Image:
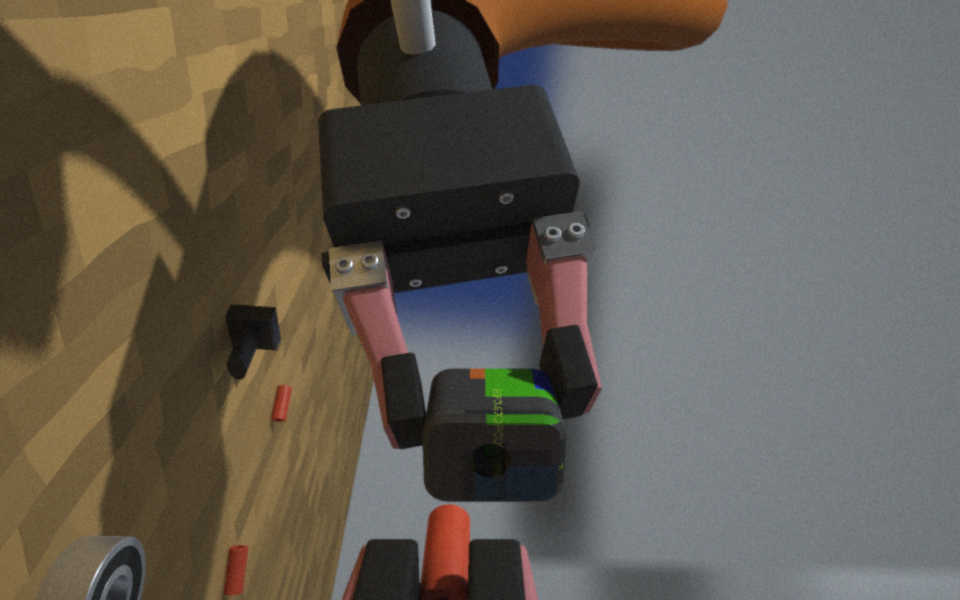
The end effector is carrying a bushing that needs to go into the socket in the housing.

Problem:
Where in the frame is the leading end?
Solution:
(449, 521)
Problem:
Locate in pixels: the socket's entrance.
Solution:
(490, 461)
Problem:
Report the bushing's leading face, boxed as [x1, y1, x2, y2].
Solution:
[428, 504, 470, 538]
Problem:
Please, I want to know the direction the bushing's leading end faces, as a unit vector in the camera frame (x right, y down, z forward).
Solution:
[0.00, -0.32, 0.95]
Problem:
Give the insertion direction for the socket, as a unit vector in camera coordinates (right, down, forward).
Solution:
[0.00, -0.32, 0.95]
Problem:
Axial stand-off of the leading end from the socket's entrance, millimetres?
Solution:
19.4 mm
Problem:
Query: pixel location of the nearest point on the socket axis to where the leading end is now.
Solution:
(492, 512)
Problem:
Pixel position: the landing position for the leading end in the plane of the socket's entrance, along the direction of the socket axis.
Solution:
(452, 470)
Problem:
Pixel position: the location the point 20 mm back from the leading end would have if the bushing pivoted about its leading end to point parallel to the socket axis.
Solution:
(444, 592)
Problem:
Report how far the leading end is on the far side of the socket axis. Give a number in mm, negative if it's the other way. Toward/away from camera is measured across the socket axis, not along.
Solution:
+2.9
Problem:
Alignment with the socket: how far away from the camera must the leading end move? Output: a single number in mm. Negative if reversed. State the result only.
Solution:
-2.9
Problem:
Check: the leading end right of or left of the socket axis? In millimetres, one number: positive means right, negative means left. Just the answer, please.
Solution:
-10.0
